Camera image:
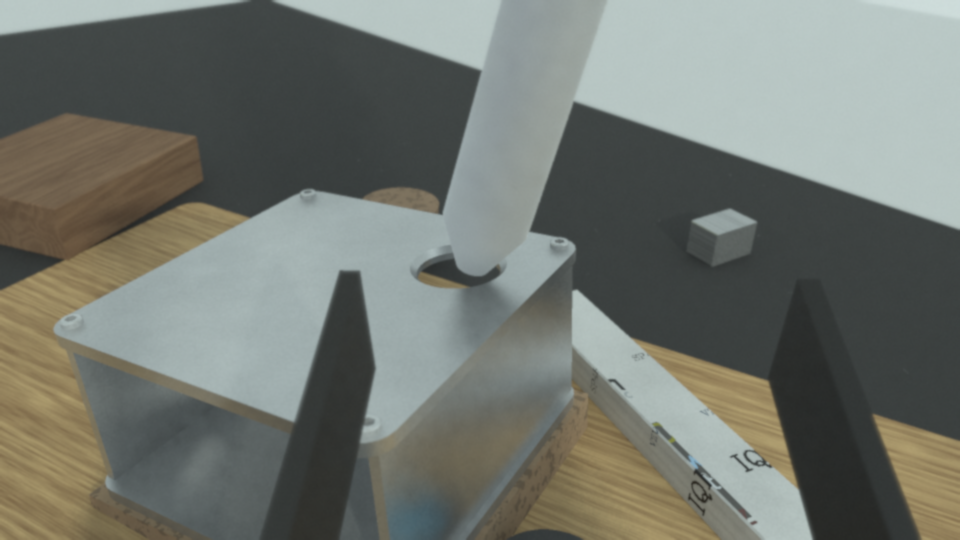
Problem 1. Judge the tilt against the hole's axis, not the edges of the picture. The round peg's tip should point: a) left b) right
b
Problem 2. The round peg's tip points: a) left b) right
a
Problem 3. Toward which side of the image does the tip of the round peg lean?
Left
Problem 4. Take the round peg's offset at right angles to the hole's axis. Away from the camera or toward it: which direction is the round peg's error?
Toward the camera.
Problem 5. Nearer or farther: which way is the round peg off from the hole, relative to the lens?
Nearer
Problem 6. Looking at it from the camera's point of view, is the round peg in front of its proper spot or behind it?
front
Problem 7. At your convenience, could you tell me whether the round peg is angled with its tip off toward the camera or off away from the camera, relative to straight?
Away
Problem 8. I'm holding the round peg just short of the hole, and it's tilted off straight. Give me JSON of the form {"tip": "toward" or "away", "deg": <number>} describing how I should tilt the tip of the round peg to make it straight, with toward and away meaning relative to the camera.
{"tip": "toward", "deg": 5}
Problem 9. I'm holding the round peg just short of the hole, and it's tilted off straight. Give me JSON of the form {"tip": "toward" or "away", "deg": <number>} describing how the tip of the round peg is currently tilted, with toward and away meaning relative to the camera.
{"tip": "away", "deg": 5}
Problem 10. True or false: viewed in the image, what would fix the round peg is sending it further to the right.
False
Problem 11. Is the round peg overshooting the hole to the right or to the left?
right
